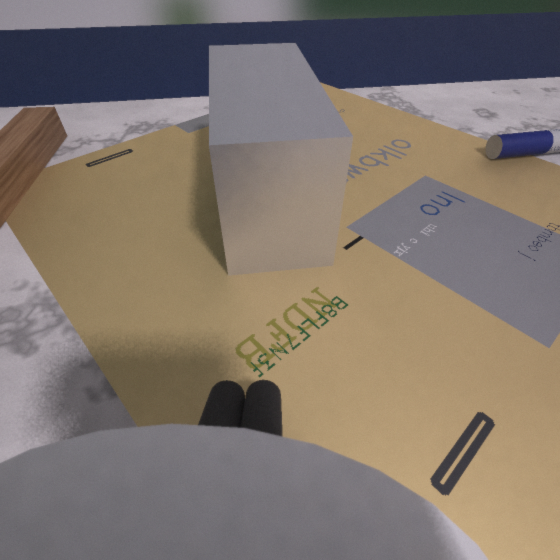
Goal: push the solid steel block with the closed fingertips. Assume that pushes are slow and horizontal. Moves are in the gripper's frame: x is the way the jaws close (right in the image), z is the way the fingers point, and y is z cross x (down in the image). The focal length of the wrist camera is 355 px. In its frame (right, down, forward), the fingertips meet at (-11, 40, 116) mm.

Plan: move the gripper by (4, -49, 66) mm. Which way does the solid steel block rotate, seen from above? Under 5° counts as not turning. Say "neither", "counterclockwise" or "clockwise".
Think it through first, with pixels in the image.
The push goes from (245, 402) to (262, 238).
In the image, it goes mostly up.
The center of mass is at (265, 145). Projected to the push's height, it's at (266, 178).
The push's line passes through the center of mass.
Pushing up, through the center of mass, slides it with almost no turn.
Answer: neither
